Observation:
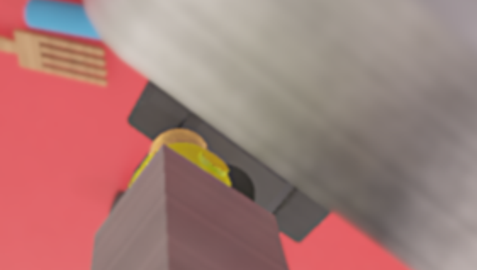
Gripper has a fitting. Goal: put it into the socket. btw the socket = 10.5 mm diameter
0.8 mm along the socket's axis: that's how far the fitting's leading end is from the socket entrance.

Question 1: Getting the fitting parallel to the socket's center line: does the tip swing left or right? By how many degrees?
8° right

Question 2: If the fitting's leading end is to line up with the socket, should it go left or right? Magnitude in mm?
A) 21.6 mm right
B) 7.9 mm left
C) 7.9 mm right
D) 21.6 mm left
C

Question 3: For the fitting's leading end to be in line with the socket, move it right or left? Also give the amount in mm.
7.9 mm right

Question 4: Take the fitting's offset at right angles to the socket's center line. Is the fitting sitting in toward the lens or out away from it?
in

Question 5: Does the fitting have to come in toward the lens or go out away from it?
out
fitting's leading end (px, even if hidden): (179, 155)
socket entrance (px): (222, 193)
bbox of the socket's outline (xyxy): [189, 163, 255, 223]
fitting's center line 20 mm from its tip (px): (183, 214)
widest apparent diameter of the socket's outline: 66 px
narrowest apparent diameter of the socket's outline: 59 px
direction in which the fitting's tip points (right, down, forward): [-0.09, -0.43, 0.90]
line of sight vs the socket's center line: 25°
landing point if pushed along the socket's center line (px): (179, 153)
